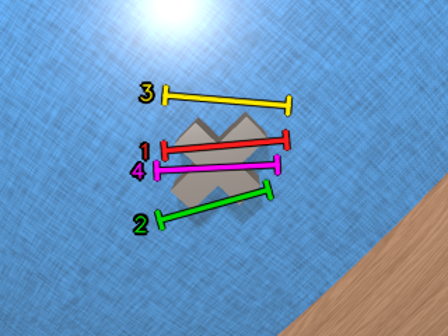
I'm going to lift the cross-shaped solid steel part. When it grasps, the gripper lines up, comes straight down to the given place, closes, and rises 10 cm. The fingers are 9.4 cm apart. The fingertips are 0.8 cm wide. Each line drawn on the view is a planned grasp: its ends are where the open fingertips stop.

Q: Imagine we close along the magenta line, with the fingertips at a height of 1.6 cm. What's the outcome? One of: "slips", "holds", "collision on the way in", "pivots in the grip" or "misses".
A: holds
